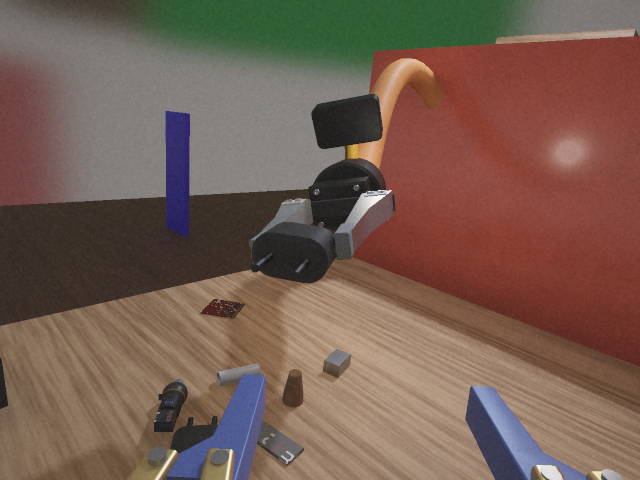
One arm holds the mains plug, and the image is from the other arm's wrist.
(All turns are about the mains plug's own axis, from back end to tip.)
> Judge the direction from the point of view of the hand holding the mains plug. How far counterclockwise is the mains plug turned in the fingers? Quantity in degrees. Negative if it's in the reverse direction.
13.6

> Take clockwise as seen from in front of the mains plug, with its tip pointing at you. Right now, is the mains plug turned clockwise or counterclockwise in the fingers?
clockwise

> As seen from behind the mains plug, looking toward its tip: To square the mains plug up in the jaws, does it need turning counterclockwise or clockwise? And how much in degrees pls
clockwise, 13.6 degrees
